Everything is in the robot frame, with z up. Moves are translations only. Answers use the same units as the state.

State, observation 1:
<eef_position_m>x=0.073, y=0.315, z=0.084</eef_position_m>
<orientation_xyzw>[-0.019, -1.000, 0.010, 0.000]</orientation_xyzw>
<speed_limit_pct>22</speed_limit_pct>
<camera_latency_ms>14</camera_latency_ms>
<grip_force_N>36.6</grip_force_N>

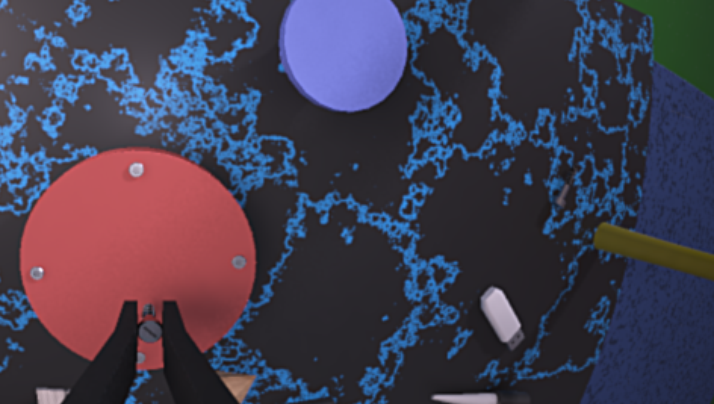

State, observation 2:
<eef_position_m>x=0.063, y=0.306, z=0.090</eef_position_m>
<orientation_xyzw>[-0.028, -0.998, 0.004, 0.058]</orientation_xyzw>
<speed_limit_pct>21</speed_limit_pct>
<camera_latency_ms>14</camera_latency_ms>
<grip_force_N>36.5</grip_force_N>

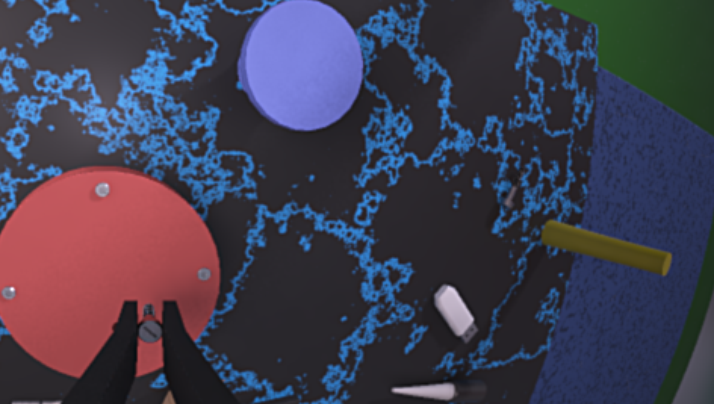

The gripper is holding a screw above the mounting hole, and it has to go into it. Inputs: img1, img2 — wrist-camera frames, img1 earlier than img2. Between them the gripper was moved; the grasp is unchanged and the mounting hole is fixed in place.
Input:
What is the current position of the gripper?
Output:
x=0.063, y=0.306, z=0.090
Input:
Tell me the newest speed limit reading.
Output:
21%
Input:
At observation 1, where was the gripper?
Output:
x=0.073, y=0.315, z=0.084
